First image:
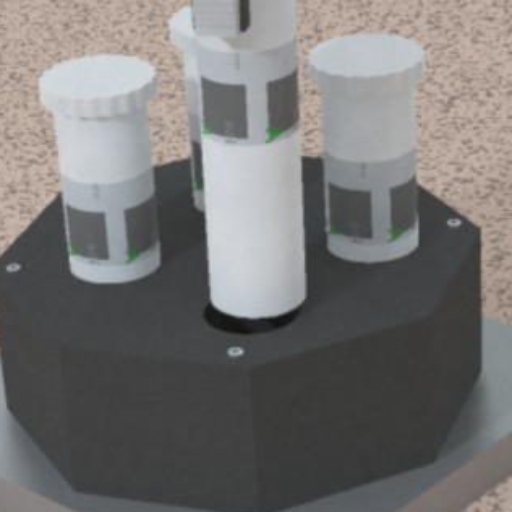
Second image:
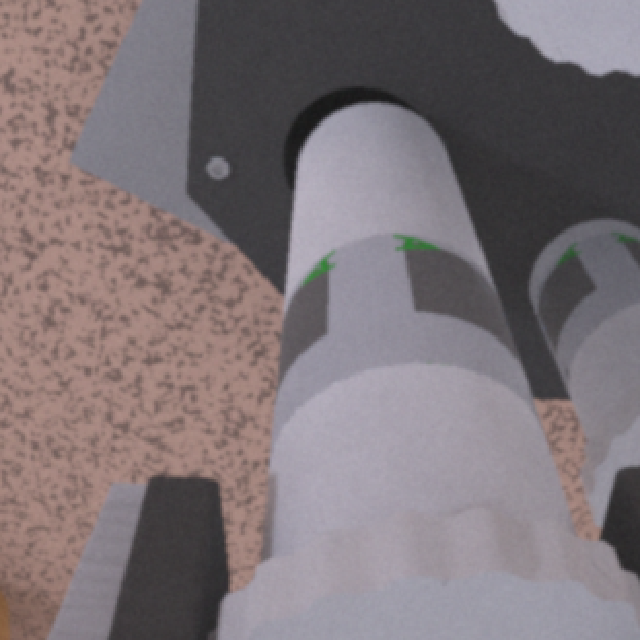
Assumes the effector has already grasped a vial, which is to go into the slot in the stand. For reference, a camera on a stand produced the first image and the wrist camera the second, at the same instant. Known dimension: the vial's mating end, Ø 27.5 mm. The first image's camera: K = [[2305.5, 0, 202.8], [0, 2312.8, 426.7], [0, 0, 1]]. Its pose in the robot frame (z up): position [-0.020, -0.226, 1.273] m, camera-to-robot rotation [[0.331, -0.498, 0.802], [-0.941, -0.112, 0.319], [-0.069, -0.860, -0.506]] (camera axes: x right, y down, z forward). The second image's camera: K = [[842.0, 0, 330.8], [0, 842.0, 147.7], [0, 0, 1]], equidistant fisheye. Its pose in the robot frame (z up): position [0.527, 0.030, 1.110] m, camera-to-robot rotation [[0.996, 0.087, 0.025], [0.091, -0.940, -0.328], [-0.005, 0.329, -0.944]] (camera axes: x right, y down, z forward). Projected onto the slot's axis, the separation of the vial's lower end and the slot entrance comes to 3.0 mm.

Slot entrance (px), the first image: [251, 311]
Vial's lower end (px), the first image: [258, 298]
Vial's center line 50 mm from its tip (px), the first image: [250, 138]
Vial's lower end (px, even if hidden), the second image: [373, 173]
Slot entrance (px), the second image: [358, 159]
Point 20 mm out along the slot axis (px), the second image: [361, 201]
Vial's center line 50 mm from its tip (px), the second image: [390, 317]
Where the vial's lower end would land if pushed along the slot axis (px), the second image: [372, 167]
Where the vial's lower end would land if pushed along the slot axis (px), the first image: [258, 307]
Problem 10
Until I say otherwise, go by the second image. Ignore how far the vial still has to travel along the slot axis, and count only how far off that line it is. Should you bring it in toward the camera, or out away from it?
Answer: In toward the camera
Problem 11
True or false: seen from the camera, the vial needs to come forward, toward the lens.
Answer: True
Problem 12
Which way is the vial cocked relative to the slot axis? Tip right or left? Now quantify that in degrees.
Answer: 0°
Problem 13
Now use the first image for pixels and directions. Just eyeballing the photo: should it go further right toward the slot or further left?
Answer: It should go further left.
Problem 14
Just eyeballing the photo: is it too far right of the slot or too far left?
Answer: It's too far right.
